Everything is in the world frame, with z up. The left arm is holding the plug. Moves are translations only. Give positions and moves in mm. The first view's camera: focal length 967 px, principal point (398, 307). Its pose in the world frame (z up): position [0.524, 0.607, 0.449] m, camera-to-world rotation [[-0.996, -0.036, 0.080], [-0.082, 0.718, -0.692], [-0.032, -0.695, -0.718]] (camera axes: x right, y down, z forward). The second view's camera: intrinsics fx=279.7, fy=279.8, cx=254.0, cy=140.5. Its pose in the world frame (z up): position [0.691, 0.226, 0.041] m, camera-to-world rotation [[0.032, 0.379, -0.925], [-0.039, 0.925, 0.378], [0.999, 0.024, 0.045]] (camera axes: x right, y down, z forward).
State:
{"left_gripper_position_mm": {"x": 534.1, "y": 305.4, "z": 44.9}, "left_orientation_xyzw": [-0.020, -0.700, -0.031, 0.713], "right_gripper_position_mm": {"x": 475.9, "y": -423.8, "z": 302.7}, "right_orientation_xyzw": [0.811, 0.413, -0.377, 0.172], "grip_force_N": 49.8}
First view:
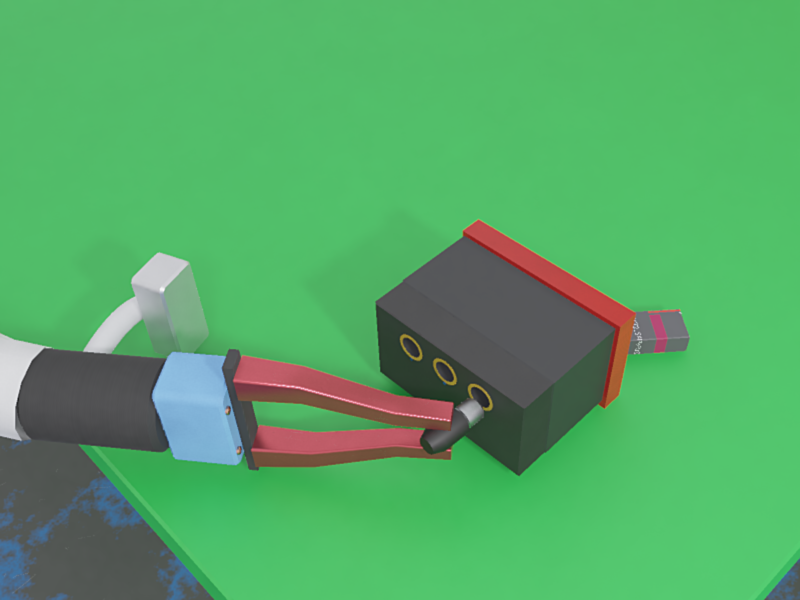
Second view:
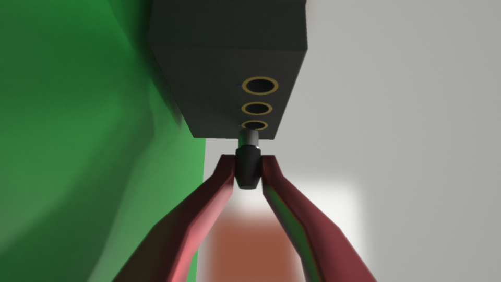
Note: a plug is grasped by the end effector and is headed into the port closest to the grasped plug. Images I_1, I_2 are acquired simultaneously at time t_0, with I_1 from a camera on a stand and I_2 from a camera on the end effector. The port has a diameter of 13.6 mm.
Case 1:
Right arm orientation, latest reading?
[0.811, 0.413, -0.377, 0.172]
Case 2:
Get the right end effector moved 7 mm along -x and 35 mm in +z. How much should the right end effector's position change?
{"x": -7.0, "y": 0.0, "z": 35.0}
